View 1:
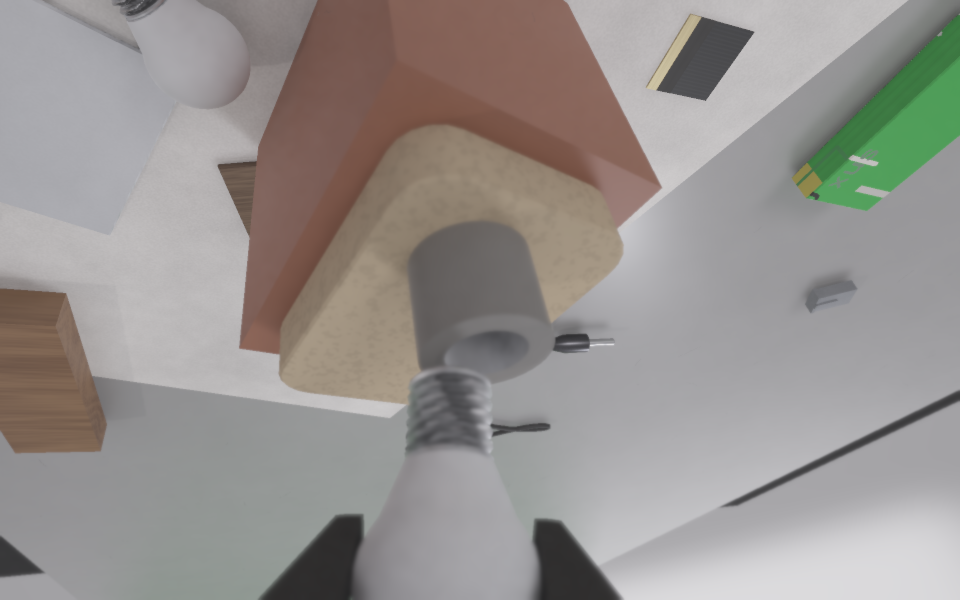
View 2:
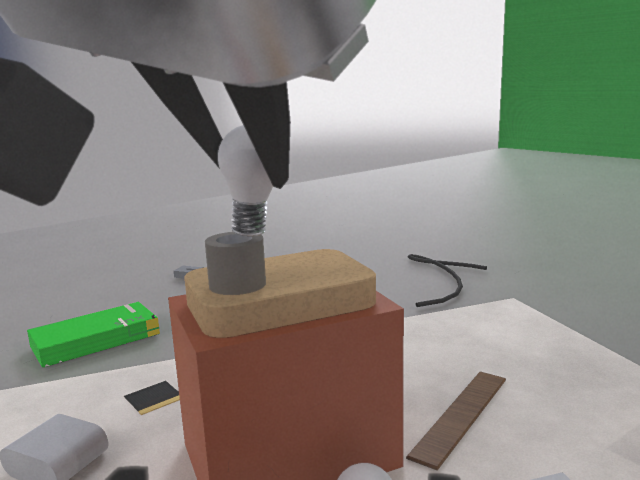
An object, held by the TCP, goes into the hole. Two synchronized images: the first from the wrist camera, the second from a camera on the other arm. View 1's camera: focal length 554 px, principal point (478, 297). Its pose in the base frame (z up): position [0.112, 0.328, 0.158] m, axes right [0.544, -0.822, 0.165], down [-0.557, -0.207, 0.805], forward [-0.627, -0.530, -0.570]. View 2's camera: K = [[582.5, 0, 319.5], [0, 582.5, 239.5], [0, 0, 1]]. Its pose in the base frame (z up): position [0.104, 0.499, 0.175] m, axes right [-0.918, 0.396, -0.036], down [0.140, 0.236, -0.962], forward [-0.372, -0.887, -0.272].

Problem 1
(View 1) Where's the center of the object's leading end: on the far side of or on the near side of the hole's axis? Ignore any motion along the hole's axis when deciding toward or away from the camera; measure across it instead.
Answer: far side
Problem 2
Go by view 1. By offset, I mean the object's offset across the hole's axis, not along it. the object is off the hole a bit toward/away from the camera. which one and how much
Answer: away, 0.7 mm
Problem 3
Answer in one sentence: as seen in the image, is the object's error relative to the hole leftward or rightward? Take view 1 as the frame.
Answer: Its error is leftward.
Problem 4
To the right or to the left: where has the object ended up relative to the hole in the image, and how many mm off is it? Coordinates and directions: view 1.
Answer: To the left, 7.0 mm
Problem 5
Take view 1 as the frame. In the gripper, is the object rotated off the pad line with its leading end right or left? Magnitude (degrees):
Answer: 1 degree left
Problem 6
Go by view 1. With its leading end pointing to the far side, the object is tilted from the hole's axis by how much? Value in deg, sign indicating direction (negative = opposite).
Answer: 1
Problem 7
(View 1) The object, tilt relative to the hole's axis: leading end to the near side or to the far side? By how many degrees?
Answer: 1 degree to the far side
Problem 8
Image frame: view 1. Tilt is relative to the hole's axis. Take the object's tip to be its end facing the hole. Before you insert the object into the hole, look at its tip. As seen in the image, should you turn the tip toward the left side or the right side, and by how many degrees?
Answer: The left side, 9 degrees
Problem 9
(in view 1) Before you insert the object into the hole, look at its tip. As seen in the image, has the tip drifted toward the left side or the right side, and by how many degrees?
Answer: The right side, 9 degrees
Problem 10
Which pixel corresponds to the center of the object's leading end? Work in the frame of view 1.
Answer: (450, 384)
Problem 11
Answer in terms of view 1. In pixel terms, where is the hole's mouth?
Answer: (487, 353)
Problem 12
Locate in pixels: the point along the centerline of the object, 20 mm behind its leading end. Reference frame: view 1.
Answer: (448, 507)
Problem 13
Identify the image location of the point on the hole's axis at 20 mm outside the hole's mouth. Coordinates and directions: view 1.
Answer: (510, 468)
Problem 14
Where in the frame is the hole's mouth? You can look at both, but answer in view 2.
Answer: (234, 238)
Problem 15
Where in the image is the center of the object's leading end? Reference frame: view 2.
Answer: (248, 230)
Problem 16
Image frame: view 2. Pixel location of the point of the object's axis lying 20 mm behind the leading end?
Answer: (250, 182)
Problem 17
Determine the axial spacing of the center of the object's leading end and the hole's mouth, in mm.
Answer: 4.0
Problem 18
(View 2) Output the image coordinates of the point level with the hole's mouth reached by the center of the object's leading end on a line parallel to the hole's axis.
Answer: (249, 240)
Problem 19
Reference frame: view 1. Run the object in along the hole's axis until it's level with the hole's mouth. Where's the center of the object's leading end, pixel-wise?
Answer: (447, 363)
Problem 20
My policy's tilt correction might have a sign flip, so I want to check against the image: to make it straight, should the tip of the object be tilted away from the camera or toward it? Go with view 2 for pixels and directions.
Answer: The tip should be tilted toward the camera.
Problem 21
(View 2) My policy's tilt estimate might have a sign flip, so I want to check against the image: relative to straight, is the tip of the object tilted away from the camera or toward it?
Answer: The tip is tilted away from the camera.
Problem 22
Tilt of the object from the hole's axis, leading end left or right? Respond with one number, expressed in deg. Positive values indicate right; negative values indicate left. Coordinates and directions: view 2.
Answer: -6
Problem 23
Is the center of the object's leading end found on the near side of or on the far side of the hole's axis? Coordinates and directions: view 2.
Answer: near side
